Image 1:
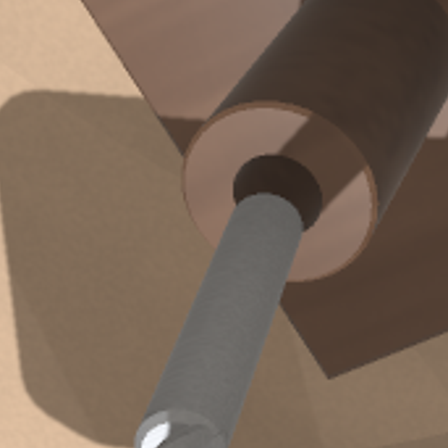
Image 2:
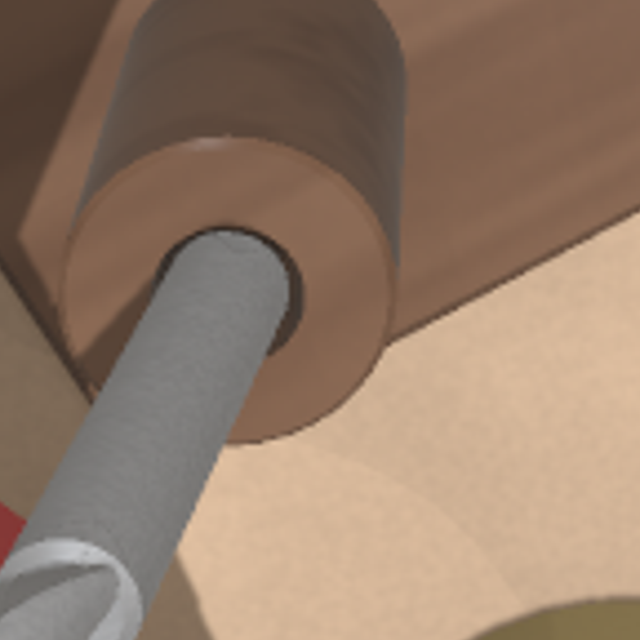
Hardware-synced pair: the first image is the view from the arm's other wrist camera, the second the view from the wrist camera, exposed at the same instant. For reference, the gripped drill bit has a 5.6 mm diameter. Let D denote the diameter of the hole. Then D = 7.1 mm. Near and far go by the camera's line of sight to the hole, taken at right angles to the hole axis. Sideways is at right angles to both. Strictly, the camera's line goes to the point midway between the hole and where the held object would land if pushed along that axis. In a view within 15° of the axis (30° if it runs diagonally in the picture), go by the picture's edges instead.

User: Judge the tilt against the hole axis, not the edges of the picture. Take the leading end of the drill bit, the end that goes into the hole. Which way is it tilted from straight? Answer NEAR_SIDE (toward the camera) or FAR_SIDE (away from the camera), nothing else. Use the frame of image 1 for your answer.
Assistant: FAR_SIDE
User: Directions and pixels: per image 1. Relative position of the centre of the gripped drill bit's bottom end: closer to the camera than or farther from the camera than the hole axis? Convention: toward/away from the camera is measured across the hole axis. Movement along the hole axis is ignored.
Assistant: Farther
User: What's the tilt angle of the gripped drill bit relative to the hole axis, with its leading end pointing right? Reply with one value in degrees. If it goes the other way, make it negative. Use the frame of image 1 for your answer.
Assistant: -6
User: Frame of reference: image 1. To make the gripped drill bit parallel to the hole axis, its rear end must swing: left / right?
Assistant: Left
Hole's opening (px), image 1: [277, 195]
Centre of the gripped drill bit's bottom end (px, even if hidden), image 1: [267, 222]
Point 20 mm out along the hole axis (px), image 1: [181, 337]
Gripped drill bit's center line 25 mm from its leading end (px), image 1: [192, 414]
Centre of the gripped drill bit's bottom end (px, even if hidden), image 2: [231, 282]
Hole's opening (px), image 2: [227, 297]
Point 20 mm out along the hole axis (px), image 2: [191, 504]
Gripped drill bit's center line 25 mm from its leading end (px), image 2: [90, 559]
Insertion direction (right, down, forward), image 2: [-0.12, -0.26, 0.96]
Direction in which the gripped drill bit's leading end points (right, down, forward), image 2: [0.02, -0.26, 0.96]
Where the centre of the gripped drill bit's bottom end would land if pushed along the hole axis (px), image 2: [233, 268]
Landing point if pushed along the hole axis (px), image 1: [274, 212]
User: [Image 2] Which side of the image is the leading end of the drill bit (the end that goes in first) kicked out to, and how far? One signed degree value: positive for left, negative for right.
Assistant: -8°
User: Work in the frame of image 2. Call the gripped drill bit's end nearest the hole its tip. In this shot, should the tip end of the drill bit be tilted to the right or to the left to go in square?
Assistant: It should be tilted to the left.
